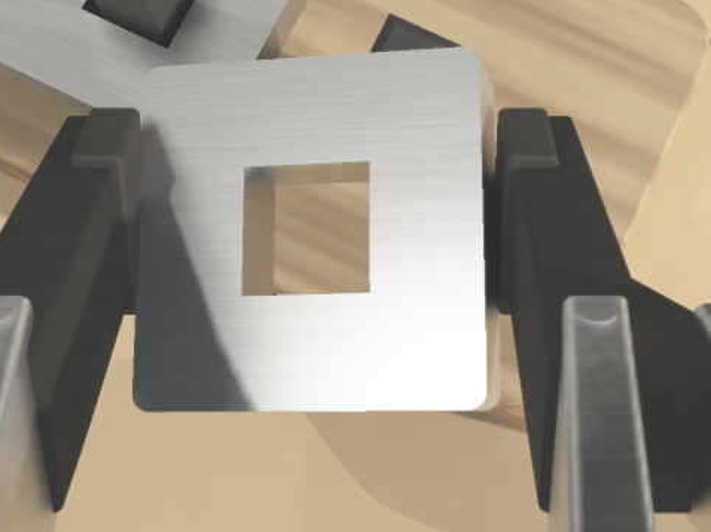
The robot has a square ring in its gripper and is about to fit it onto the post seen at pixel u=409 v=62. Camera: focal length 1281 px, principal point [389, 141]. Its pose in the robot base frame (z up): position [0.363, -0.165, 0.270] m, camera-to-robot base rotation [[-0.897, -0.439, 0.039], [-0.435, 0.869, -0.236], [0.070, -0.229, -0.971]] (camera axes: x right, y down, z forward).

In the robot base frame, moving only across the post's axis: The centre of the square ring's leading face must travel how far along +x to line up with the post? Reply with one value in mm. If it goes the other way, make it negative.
+3.1
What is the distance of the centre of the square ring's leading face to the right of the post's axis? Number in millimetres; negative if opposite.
-11.5
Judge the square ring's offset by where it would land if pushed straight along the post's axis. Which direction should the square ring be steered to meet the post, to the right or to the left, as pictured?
It should be steered to the right.
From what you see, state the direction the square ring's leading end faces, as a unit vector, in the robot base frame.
[-0.24, -0.13, -0.96]
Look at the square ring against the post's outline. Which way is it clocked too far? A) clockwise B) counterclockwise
B
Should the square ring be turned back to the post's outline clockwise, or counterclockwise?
clockwise
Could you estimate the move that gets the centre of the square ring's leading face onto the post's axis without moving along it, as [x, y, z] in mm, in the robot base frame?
[3.1, -32.9, -0.2]
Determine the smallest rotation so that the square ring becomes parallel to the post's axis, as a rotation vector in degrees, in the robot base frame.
[8, -10, -1]
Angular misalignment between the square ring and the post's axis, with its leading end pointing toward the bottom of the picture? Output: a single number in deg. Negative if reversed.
-3
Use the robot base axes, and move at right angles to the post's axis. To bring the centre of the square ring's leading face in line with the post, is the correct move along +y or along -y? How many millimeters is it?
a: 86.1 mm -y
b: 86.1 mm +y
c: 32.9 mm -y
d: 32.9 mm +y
c
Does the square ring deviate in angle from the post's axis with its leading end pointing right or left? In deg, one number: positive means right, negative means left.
+12
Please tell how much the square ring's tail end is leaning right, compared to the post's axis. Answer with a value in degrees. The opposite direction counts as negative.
-12
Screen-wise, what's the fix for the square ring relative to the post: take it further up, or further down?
Take it further up on the screen.
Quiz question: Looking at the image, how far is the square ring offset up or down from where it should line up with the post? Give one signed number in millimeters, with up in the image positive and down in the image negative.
-31.0 mm
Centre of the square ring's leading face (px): [332, 243]
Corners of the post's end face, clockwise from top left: [395, 24], [450, 49], [424, 101], [368, 75]
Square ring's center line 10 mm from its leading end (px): [314, 233]
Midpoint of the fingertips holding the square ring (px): [321, 185]
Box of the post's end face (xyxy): [368, 24, 450, 101]
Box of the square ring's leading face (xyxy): [171, 73, 501, 413]
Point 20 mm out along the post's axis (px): [411, 18]
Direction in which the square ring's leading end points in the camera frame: [0.21, 0.21, 0.96]
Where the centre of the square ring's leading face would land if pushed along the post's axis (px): [335, 253]
